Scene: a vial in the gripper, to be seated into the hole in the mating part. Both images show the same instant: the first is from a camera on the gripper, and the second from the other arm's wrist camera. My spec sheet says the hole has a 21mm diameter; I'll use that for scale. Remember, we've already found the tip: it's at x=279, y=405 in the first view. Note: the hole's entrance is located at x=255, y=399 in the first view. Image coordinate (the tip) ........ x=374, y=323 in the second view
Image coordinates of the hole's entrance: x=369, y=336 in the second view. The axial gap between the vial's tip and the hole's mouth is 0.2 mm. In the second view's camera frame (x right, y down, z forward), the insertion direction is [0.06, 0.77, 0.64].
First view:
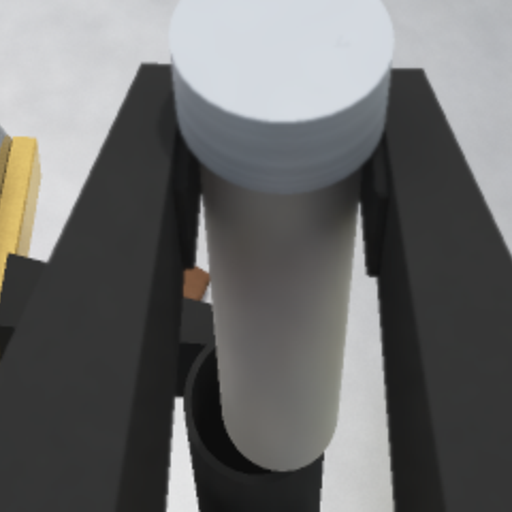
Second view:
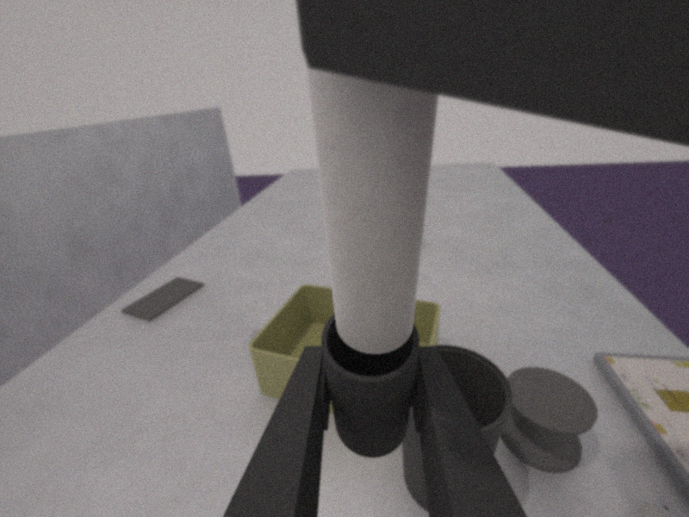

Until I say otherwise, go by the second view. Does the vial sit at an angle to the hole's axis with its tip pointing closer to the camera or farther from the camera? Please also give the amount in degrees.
0 degrees
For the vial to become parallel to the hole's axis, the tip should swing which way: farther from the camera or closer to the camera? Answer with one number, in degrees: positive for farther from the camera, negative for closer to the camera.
0
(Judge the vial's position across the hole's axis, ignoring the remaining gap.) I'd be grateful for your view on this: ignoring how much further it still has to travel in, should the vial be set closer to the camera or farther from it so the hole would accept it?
closer
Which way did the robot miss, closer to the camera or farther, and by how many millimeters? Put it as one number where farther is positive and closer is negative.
+4 mm
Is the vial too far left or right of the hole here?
right
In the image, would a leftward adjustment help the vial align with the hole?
Yes
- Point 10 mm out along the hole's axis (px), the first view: x=254, y=371
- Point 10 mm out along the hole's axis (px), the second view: x=369, y=309
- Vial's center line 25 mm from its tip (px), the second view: x=373, y=243
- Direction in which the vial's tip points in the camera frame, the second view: [0.06, 0.77, 0.64]
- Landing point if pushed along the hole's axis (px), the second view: x=374, y=324
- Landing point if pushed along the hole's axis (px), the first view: x=279, y=406
